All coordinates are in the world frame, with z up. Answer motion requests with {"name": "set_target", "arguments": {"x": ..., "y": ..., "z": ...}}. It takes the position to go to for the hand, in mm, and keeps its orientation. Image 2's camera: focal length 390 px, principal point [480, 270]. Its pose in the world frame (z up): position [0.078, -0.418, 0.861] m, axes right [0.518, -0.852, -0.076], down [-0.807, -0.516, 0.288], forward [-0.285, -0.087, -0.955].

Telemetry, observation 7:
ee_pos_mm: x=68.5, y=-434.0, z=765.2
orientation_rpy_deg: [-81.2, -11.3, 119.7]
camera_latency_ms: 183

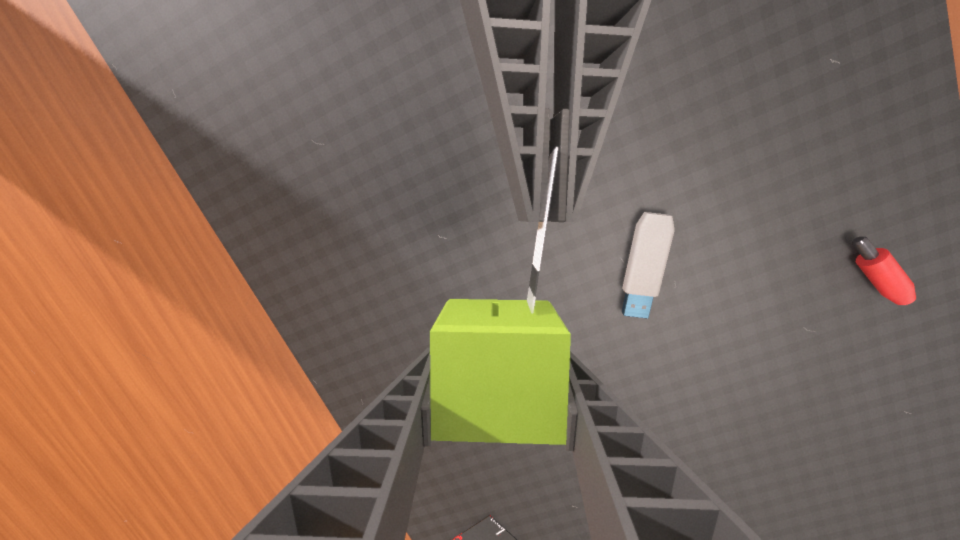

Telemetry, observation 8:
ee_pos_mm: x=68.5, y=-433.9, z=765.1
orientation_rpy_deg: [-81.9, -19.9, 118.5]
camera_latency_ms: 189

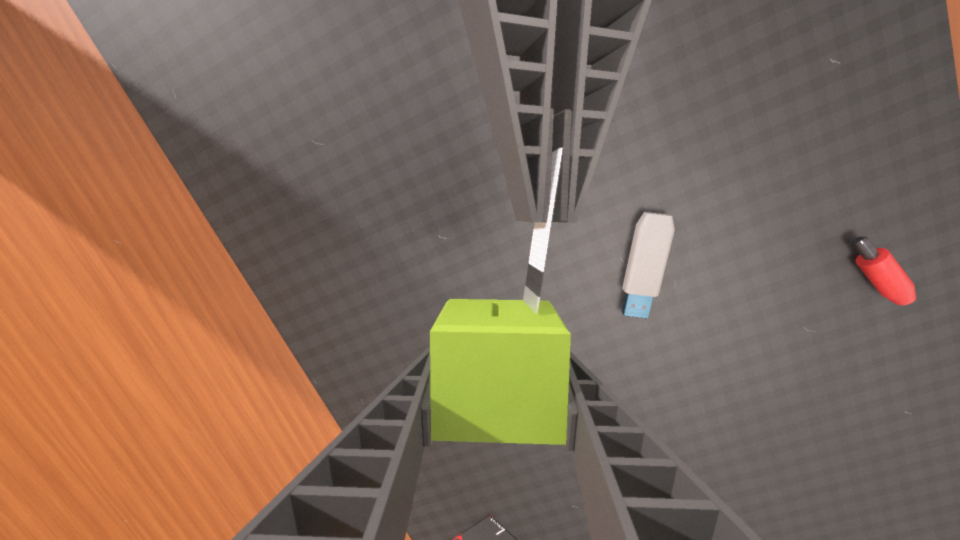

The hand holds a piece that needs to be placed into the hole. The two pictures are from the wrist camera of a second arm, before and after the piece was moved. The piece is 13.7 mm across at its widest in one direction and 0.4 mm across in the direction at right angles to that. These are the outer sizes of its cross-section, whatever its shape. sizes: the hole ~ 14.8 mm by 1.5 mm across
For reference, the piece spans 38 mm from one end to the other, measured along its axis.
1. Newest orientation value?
[-81.9, -19.9, 118.5]
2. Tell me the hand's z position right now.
765.1 mm
